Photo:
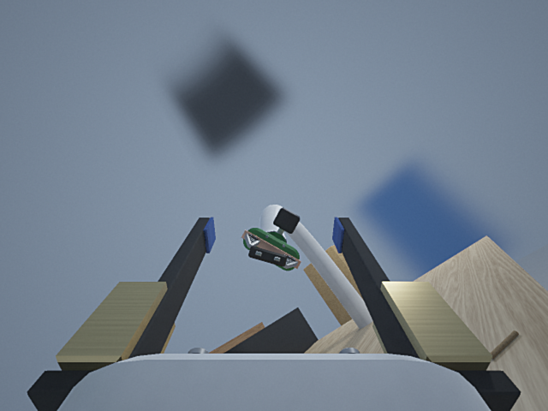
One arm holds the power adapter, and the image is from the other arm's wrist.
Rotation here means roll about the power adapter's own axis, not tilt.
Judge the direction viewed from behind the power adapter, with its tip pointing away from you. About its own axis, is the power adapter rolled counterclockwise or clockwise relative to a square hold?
clockwise
